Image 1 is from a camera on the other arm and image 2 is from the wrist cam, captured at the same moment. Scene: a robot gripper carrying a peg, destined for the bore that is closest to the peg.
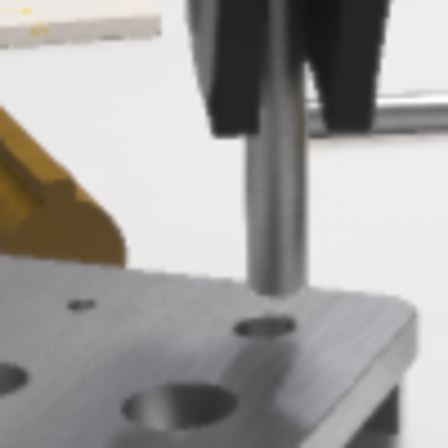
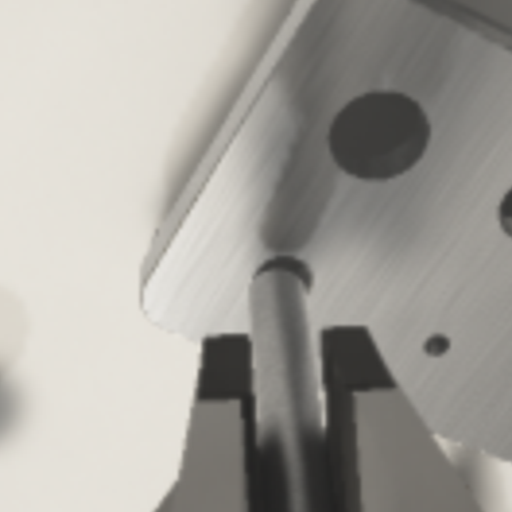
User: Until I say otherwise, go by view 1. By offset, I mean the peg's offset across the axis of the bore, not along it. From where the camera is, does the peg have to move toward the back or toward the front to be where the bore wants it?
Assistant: back
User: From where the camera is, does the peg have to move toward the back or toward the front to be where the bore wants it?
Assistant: back
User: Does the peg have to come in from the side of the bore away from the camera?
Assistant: No
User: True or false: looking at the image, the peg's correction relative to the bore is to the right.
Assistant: False
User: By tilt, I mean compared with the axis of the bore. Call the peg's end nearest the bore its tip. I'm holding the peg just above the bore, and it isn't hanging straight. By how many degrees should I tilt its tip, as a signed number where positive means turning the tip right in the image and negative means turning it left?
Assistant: 2°
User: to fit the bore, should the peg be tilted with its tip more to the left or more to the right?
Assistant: right
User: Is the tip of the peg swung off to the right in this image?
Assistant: No.
